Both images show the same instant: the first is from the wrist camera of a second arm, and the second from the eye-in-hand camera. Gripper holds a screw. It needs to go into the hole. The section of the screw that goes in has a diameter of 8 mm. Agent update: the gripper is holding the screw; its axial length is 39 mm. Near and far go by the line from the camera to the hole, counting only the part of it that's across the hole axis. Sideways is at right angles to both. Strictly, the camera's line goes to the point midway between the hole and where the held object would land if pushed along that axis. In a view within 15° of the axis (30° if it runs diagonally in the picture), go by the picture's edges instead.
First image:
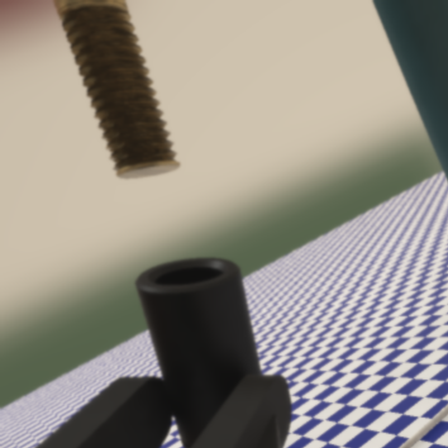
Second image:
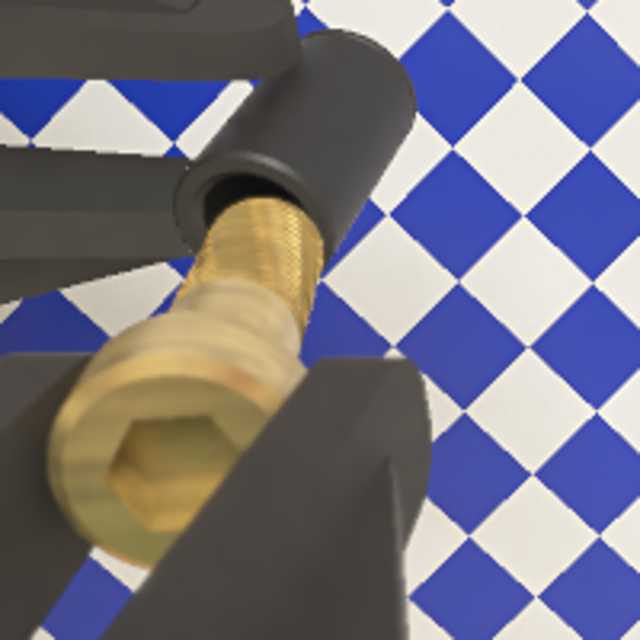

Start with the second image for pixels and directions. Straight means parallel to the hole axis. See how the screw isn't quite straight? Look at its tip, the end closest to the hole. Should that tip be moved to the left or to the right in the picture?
Right

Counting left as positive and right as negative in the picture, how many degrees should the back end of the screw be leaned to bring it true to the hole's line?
4°
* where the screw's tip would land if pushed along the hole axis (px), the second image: (317, 175)
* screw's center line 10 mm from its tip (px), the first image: (121, 90)
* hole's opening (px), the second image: (252, 225)

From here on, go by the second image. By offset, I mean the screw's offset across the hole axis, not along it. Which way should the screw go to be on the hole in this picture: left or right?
left

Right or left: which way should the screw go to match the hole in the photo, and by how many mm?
Left, 1.8 mm
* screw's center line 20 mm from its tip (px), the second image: (230, 343)
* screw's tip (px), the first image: (149, 172)
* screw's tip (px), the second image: (267, 249)
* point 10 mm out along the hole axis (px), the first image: (169, 194)

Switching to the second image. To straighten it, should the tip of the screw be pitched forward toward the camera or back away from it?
The tip should be pitched forward toward the camera.

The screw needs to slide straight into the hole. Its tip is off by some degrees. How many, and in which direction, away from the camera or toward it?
19 degrees, away from the camera.
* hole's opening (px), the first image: (188, 272)
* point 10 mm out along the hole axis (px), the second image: (205, 291)
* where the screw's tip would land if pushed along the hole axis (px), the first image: (171, 257)

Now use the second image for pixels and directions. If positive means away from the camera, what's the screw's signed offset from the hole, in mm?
-7.3 mm

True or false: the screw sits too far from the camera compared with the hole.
False

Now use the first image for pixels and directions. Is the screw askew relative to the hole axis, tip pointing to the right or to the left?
right

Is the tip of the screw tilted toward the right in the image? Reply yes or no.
yes
